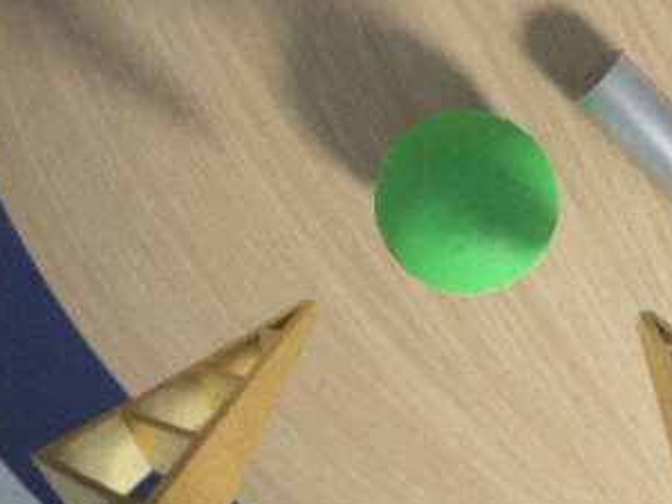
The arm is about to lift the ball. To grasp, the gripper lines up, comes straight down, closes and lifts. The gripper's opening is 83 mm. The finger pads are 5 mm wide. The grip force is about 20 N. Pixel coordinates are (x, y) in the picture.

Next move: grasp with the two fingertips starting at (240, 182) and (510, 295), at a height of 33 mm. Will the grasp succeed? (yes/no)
no
